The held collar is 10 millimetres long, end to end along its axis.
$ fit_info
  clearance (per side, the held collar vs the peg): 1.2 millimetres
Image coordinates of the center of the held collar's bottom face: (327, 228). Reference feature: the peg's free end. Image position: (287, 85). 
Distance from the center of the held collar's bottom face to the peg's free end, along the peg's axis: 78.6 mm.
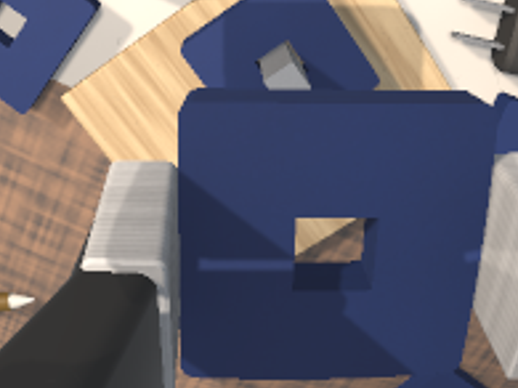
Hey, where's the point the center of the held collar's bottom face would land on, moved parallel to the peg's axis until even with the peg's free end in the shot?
(286, 86)

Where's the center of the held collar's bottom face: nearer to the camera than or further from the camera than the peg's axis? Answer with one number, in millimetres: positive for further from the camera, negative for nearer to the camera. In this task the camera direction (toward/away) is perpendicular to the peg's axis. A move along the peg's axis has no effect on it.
0.2

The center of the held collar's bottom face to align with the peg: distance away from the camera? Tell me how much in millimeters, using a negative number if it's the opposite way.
-0.2

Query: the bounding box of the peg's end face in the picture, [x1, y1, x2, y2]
[263, 61, 311, 108]

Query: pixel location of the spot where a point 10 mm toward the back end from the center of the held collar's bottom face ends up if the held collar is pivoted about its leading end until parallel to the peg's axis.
(336, 261)

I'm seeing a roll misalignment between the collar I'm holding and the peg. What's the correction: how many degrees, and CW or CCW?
36° CCW

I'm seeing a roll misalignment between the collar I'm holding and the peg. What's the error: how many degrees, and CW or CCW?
36° CW

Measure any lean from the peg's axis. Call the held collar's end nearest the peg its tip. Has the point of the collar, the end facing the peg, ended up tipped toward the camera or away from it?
Away from it

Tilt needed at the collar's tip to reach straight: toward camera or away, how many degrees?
Toward, 6°

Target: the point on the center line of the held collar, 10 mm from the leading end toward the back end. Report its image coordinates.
(335, 255)

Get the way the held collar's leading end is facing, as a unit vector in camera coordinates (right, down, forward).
[0.06, -0.13, 0.99]

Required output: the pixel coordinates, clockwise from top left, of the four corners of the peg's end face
(263, 81), (292, 61), (311, 89), (282, 108)

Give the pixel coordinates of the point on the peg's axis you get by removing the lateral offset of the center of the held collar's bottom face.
(329, 226)
